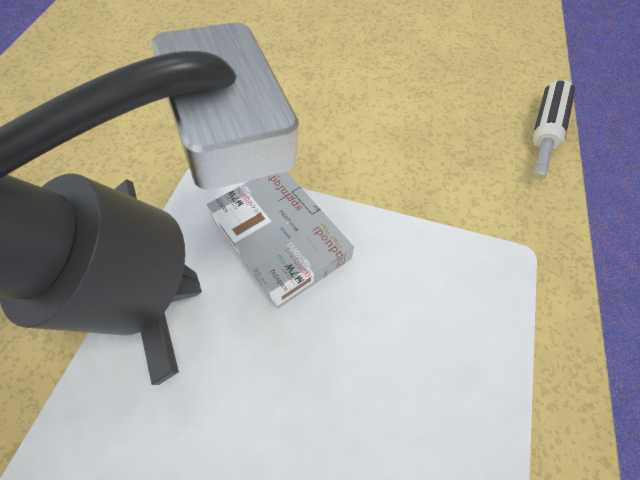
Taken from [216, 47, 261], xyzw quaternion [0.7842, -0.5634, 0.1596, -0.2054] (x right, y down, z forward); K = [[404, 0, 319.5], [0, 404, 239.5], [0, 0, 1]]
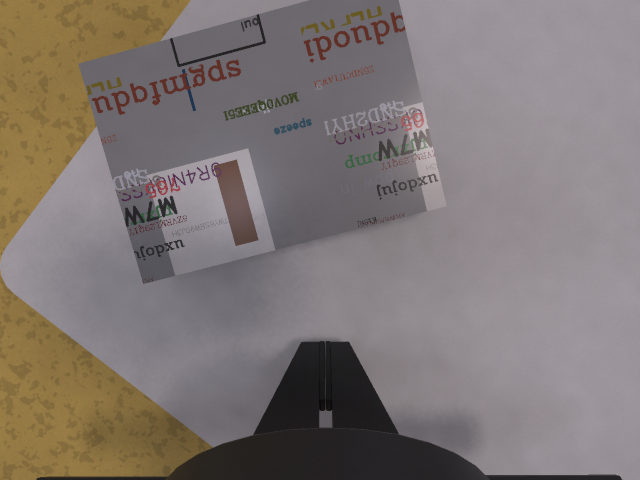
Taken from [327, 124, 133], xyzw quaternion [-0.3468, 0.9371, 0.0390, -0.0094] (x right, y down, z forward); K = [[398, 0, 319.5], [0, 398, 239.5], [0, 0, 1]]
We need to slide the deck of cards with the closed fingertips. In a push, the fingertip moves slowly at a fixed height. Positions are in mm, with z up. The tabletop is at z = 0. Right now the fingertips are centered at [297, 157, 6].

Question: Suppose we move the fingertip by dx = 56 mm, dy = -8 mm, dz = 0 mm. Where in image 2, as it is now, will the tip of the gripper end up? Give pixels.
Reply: [208, 214]

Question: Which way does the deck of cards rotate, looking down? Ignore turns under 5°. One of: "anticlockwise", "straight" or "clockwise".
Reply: clockwise
